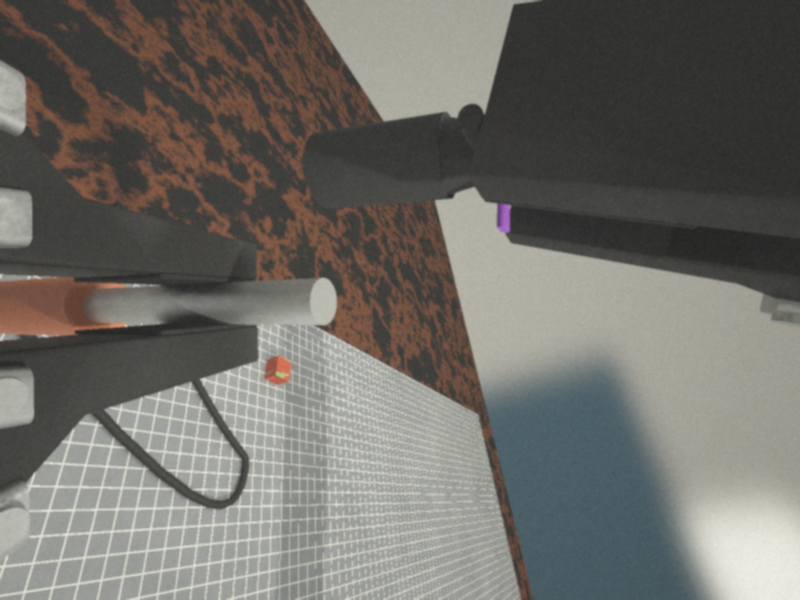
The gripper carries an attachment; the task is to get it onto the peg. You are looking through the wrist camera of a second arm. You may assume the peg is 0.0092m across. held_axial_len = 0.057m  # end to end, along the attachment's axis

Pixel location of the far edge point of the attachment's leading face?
x=341, y=174
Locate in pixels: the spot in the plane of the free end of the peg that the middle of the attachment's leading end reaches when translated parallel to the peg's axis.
x=318, y=172
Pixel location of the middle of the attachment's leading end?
x=323, y=171
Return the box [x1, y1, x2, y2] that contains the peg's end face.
[310, 278, 336, 324]
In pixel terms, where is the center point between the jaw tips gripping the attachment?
x=512, y=153
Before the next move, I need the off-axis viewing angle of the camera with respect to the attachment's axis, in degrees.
59.3
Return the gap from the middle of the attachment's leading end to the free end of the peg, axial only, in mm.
1.0
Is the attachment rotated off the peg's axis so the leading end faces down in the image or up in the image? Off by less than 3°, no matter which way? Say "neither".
neither
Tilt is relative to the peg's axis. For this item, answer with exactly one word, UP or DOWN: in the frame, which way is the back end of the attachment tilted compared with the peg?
DOWN
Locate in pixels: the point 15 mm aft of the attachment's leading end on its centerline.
x=395, y=163
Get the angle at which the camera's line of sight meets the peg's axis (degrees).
56.4
